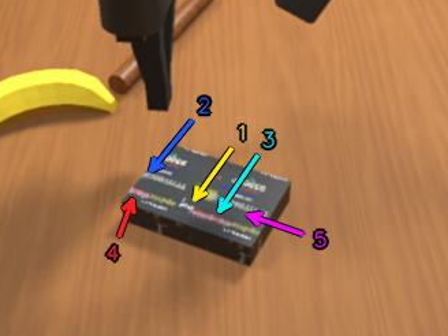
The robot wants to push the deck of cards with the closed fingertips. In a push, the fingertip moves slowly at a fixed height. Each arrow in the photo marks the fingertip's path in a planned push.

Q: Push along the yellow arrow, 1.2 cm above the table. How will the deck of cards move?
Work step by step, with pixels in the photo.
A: The push goes from [231, 149] to [194, 199].
In the photo, it goes mostly down.
The center of mass is at [207, 201].
The push's line passes left of the center of mass.
Pushing down, left of the center of mass, turns it counterclockwise.
Answer: It slides, and turns counterclockwise by about 25° (seen from above).
